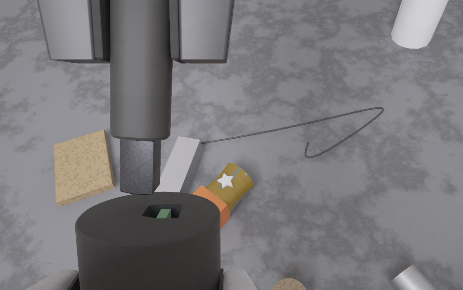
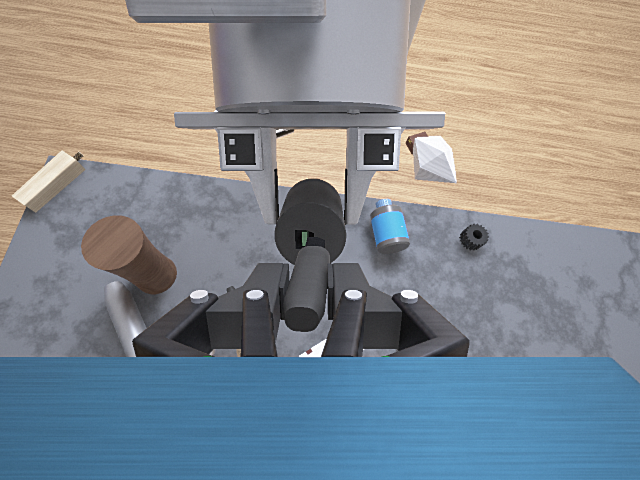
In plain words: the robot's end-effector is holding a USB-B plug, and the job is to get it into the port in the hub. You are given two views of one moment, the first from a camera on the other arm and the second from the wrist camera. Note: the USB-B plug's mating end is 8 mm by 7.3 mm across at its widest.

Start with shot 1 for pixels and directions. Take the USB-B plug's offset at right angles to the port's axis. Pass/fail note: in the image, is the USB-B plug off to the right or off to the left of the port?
Off to the left
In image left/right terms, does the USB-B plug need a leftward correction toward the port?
No
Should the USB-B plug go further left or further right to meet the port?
right
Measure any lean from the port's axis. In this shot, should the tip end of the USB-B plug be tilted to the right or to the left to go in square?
It should be tilted to the right.
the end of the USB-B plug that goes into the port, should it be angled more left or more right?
right
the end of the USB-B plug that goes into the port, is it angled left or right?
left
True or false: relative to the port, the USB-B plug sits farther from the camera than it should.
True
